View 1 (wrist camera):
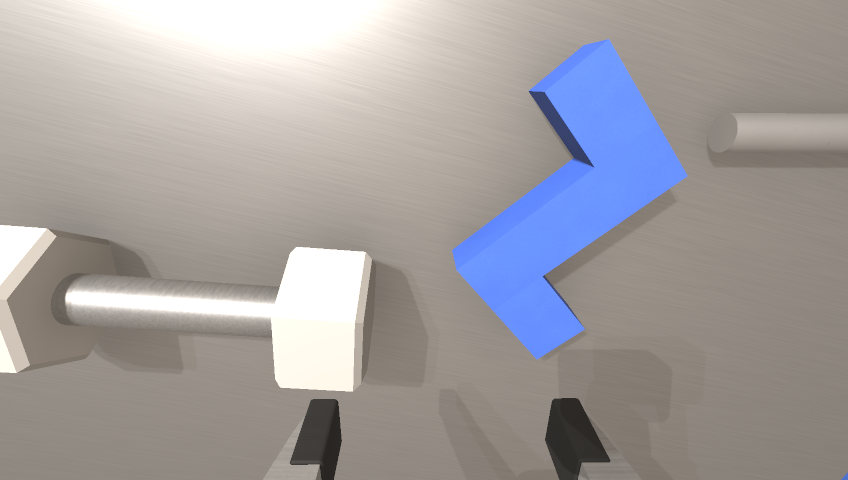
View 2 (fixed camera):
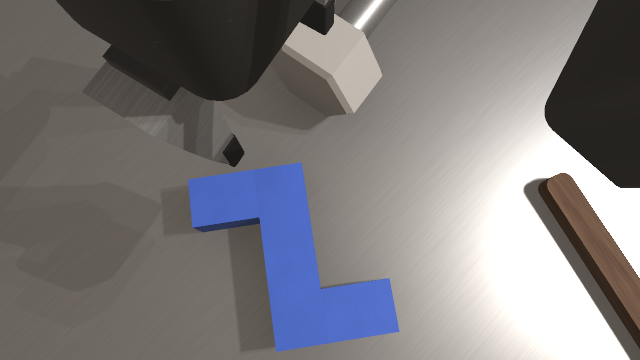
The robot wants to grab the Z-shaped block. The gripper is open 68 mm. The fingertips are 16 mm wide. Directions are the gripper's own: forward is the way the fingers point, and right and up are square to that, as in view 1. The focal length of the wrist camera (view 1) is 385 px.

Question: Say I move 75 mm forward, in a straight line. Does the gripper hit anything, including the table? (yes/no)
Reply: yes

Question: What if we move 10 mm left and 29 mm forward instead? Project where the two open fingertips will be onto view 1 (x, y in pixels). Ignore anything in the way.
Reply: (329, 361) and (500, 361)

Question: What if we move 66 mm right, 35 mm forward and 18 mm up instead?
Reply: (520, 313) and (688, 314)

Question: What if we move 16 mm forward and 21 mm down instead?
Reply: (351, 427) and (527, 426)
